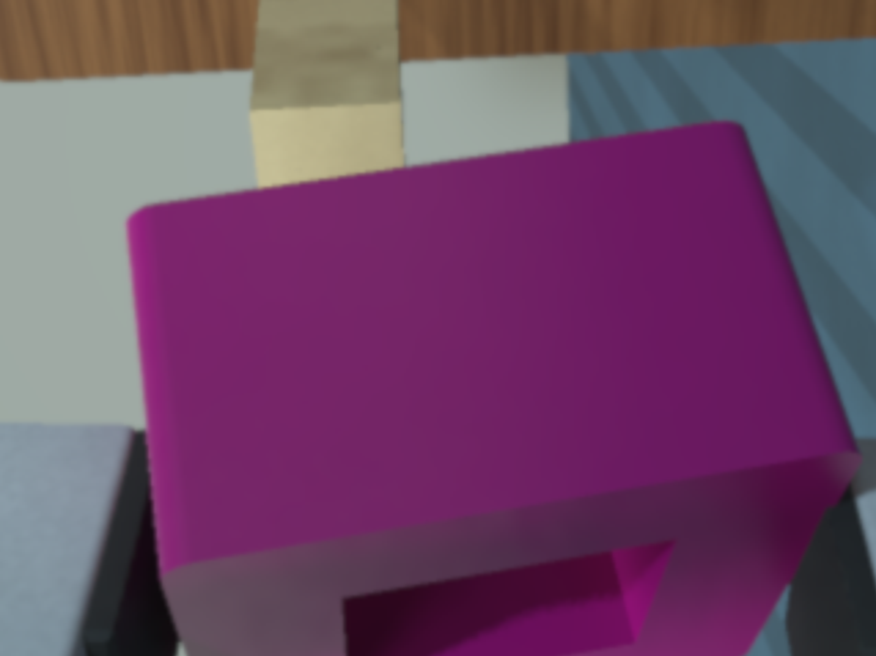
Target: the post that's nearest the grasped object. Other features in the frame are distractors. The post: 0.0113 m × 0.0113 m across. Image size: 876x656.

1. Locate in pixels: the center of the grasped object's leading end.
[434, 309]

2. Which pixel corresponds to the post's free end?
[330, 167]

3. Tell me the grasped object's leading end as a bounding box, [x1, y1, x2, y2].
[120, 113, 749, 464]

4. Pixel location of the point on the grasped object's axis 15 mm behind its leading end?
[478, 516]

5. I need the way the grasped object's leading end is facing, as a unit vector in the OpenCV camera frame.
[-0.18, -0.82, 0.55]

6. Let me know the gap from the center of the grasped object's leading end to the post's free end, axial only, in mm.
16.9

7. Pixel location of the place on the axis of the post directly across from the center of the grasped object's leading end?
[327, 314]

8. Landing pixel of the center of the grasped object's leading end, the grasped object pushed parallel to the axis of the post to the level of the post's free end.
[425, 163]

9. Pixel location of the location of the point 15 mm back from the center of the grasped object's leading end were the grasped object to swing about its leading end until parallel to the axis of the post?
[443, 472]

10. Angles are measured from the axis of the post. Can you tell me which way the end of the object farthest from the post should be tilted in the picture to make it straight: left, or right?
Left

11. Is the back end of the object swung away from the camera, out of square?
Yes

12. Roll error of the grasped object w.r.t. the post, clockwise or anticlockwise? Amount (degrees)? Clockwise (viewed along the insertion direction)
1° clockwise
